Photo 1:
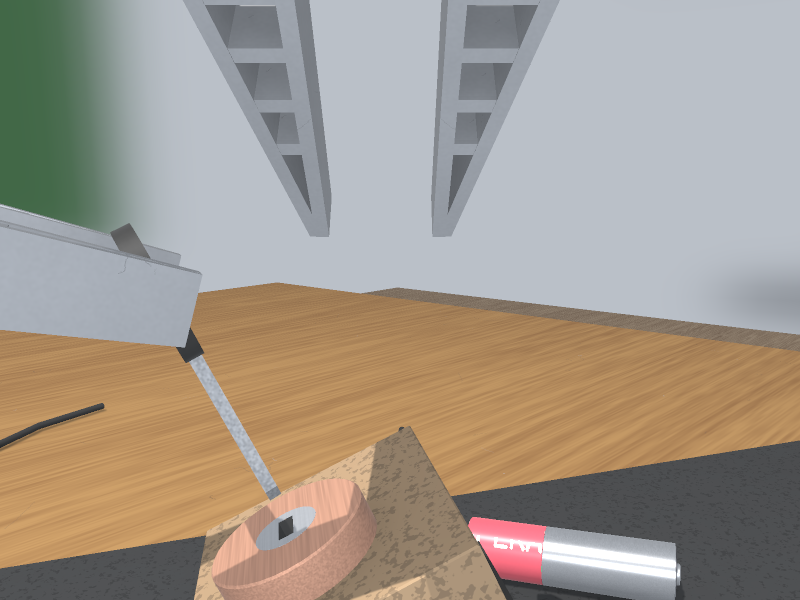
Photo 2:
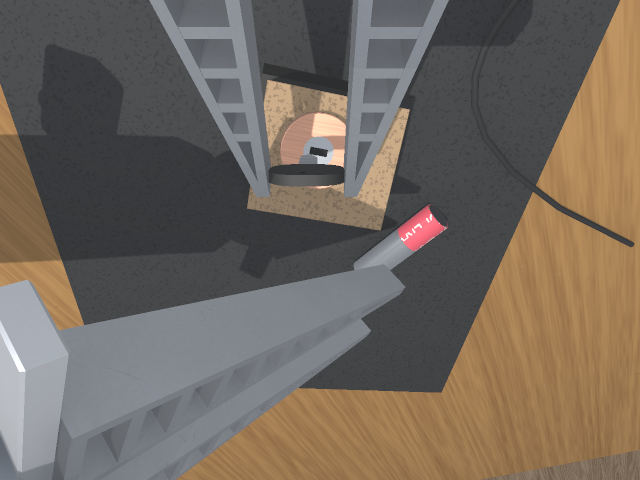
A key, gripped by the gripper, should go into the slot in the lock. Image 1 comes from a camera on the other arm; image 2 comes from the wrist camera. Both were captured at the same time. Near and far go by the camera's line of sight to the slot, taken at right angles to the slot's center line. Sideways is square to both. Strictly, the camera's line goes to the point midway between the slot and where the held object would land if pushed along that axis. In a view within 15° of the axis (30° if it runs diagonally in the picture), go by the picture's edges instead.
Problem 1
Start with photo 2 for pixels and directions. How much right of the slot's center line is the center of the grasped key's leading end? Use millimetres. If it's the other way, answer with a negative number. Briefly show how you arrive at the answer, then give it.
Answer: Leading end at [309, 157], slot at [318, 151]
Gap along the axis ≈ 8.6 mm
Pushed straight in, it lands at [307, 154]
Its miss has a component of 10.9 px left
Scale that way ≈ 2.4 px/mm
Offset = 10.9 / 2.4 = 4.5 mm
So: -4.5

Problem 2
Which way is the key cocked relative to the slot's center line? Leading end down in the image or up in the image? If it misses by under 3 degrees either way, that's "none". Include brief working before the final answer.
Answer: Leading end at [309, 157]
50 mm back along its center line: [306, 178]
If it were straight, that would be at [324, 180]
The difference has a component of 2.5 px up in the image
At about 3.3 px/mm, that's 2.5 / 3.3 = 0.8 mm
Its rear end leans asin(0.8 / 50) = 1° that way, so its leading end points down in the image
So: none

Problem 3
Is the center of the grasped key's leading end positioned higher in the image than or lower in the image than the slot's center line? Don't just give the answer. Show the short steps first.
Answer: Leading end at [309, 157], slot at [318, 151]
Gap along the axis ≈ 8.6 mm
Pushed straight in, it lands at [307, 154]
Its miss has a component of 2.6 px down in the image
Scale that way ≈ 2.43 px/mm
Offset = 2.6 / 2.43 = 1.1 mm
So: Lower

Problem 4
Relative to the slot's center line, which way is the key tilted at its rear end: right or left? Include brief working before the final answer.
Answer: Leading end at [309, 157]
50 mm back along its center line: [306, 178]
If it were straight, that would be at [324, 180]
The difference has a component of 18.2 px left
At about 3.31 px/mm, that's 18.2 / 3.31 = 5.5 mm
Its rear end leans asin(5.5 / 50) = 6° that way, so its leading end points right
So: Left

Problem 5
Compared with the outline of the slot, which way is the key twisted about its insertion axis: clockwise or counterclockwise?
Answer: It's twisted counterclockwise.

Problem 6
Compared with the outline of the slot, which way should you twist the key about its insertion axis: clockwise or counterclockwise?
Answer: Twist it clockwise.
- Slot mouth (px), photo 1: [285, 527]
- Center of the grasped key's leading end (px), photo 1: [274, 494]
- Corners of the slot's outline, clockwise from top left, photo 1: [278, 522], [292, 515], [293, 532], [278, 540]
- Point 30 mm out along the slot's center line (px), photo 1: [210, 393]
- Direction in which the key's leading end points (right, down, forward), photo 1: [0.39, 0.86, 0.32]
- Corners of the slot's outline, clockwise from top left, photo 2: [310, 146], [328, 149], [326, 157], [309, 153]
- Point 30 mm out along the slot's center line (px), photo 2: [327, 162]
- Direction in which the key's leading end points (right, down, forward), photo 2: [0.00, -0.28, 0.96]
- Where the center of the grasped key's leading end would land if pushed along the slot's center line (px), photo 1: [295, 533]

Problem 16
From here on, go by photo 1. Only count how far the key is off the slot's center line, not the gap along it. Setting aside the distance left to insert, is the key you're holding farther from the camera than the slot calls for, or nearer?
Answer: Nearer

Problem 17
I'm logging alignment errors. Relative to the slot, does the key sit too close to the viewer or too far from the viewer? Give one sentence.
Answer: It sits too close to the viewer.
